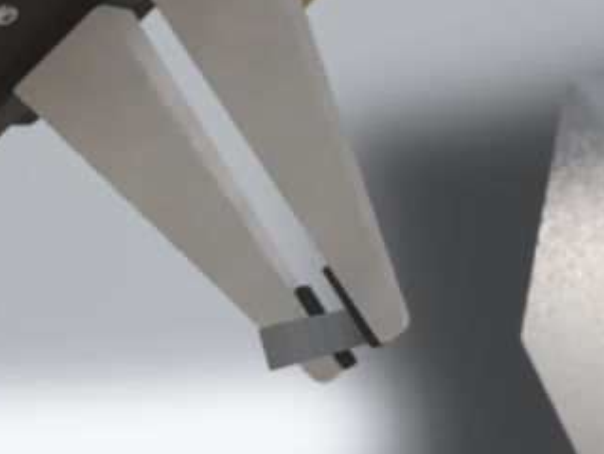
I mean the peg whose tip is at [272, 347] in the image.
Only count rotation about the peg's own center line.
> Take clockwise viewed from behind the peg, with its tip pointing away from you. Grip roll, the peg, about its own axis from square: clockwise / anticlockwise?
anticlockwise
